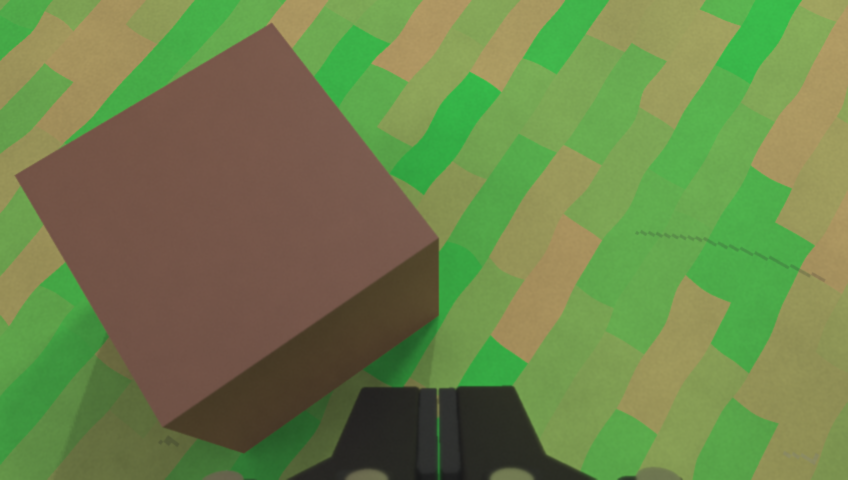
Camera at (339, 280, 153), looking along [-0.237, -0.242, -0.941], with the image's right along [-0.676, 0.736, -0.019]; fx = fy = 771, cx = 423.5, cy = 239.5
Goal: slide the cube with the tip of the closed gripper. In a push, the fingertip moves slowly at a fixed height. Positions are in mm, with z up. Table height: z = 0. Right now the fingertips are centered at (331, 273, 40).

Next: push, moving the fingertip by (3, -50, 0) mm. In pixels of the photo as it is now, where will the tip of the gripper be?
(187, 236)

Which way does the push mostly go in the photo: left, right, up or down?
left

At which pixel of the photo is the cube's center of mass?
(256, 255)

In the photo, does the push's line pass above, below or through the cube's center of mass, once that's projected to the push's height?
Below it

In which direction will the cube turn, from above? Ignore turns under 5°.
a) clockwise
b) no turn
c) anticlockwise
a
